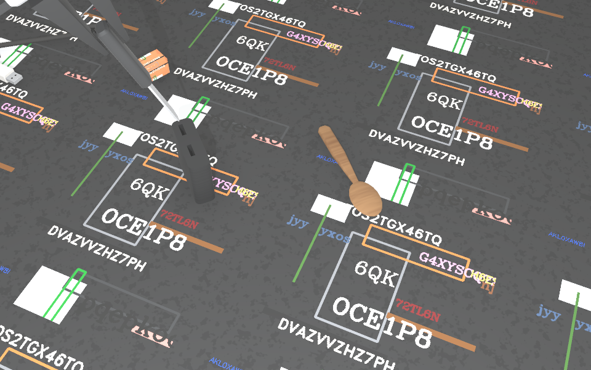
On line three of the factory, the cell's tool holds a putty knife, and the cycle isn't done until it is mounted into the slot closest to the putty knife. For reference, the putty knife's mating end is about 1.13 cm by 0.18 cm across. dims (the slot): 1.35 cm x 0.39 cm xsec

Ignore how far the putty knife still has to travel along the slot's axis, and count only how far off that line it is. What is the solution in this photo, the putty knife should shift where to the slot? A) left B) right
B

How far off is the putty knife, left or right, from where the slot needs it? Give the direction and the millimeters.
1.7 mm left

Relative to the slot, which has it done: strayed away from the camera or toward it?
toward

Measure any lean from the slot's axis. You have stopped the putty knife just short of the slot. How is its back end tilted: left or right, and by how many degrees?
Left, 21°

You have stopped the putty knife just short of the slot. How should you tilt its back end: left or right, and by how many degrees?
Right, 21°

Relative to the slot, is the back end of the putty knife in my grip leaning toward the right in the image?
No
